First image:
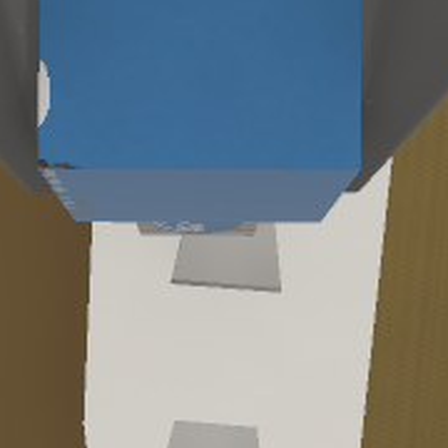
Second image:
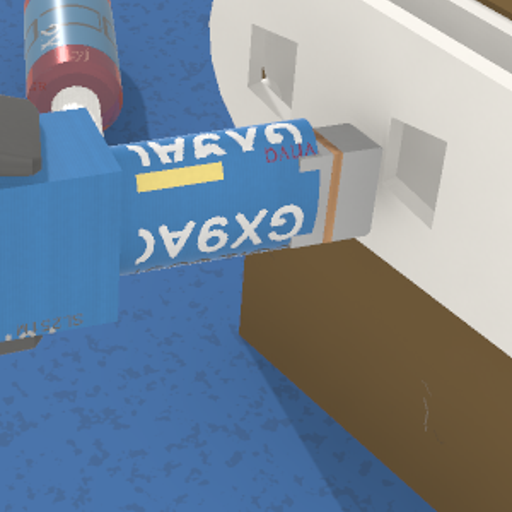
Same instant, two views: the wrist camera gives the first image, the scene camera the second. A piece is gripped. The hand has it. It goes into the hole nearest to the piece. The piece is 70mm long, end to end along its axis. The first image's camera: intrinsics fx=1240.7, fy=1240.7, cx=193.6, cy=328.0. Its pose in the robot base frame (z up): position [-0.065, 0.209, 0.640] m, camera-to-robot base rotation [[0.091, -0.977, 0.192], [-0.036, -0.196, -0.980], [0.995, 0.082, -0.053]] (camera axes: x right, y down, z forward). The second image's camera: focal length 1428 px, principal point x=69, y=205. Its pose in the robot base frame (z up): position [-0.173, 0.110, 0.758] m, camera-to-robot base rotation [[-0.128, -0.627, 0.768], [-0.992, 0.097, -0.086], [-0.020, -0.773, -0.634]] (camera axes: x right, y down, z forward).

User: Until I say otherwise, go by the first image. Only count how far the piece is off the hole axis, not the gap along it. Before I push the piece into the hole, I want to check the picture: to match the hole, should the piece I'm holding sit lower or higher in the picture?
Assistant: lower
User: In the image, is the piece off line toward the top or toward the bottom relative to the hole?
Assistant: Toward the top
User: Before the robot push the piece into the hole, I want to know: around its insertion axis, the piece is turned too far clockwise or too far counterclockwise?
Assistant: Too far counterclockwise
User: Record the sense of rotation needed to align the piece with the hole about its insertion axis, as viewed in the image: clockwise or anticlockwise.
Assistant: clockwise
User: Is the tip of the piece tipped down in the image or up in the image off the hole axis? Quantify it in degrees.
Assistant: Down, 18°
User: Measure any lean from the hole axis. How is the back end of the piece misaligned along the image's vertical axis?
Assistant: Tilted up
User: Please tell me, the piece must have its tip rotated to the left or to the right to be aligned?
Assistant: To the right.
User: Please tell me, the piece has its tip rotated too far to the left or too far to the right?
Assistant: Too far to the left.
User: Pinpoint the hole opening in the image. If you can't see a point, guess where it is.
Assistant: x=228, y=252
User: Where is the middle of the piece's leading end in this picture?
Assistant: x=197, y=199
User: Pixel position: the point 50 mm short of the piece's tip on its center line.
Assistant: x=198, y=117
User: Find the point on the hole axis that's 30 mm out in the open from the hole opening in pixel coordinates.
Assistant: x=215, y=308
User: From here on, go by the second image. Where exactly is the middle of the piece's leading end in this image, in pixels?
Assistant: x=362, y=173
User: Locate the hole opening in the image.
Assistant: x=412, y=168
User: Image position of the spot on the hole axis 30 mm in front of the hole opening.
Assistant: x=246, y=251
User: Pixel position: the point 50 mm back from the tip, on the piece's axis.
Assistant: x=27, y=226
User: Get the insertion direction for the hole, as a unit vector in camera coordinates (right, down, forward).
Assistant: [0.82, -0.37, 0.43]
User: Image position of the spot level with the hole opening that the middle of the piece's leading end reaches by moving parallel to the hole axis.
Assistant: x=372, y=168
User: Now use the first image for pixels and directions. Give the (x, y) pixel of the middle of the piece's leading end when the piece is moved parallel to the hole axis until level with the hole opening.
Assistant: x=198, y=196
